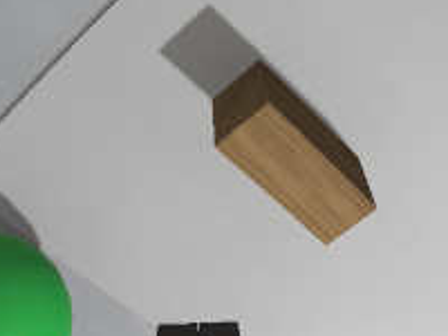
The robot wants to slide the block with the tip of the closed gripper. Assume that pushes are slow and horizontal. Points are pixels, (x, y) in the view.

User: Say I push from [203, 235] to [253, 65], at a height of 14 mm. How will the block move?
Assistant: It slides, and turns clockwise by about 40° (seen from above).

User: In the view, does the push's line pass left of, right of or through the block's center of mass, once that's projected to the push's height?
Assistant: Left of it

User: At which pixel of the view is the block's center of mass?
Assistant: [293, 153]

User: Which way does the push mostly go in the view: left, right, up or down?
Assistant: up
